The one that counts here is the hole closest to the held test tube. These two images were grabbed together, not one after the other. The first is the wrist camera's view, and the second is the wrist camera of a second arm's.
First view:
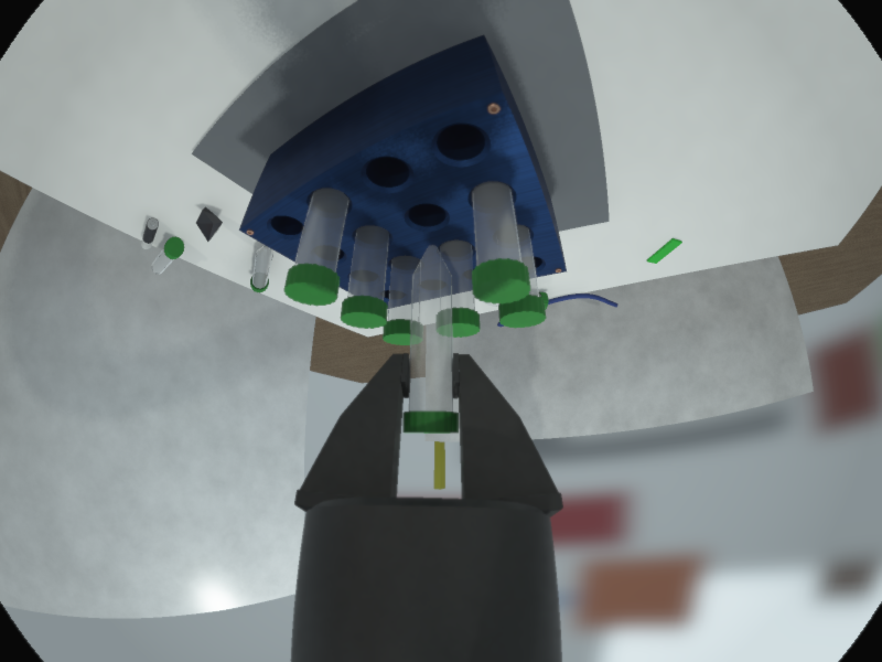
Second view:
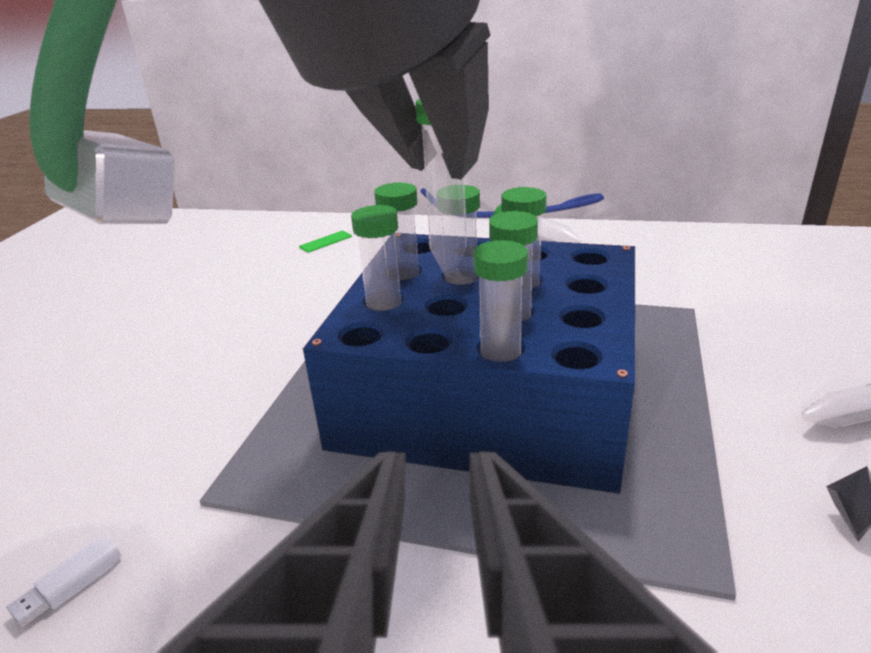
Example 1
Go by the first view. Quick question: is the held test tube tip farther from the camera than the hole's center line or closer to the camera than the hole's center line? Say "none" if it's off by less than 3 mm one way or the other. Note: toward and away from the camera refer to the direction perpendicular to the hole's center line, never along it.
Farther
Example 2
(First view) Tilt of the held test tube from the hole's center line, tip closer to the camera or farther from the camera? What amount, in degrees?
0°
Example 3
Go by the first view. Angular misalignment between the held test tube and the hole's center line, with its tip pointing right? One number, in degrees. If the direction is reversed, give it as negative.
0
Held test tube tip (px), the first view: (432, 247)
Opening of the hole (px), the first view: (427, 218)
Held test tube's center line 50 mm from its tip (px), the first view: (431, 341)
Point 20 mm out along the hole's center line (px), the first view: (426, 250)
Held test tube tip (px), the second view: (449, 275)
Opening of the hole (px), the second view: (446, 304)
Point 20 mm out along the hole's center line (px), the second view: (444, 271)
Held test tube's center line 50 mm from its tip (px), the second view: (445, 185)
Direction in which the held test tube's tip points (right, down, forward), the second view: [0.05, 0.85, 0.52]
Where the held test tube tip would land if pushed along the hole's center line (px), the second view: (450, 298)
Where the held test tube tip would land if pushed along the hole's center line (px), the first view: (432, 226)
